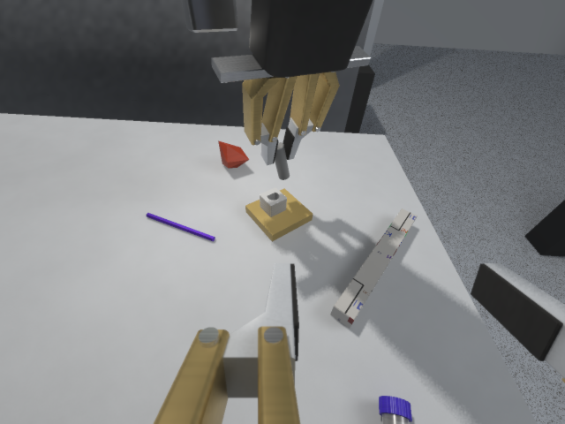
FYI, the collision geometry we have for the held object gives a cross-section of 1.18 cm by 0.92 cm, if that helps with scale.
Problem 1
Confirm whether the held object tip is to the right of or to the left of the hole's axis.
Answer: Right
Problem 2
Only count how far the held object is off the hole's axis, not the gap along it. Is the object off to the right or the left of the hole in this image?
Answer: The right
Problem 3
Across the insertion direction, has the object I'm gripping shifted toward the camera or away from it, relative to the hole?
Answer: It has shifted away from the camera.
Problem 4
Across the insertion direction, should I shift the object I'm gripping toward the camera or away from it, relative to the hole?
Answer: I should shift it toward the camera.
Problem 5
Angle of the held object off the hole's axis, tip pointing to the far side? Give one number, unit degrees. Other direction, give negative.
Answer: 8
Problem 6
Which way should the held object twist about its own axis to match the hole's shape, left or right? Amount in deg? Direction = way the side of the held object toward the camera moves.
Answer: Can't tell exactly from this view: somewhere between 8° left and 23° right. I'd look again from closer, or from another side.
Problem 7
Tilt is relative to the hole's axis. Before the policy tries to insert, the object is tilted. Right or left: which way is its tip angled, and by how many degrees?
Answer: Right, 12 degrees
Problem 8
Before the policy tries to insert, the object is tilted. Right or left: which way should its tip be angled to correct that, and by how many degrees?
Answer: Left, 12 degrees
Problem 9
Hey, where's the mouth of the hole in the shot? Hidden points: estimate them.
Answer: [273, 196]
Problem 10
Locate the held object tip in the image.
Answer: [284, 176]
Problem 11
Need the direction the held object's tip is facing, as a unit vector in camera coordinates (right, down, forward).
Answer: [0.16, 0.61, 0.78]
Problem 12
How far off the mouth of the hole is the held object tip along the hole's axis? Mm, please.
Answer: 12.4 mm
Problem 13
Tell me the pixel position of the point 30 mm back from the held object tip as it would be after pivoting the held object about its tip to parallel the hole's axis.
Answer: [285, 150]
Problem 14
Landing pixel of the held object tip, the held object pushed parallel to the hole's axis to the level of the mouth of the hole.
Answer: [283, 185]
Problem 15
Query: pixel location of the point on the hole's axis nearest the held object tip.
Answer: [273, 186]
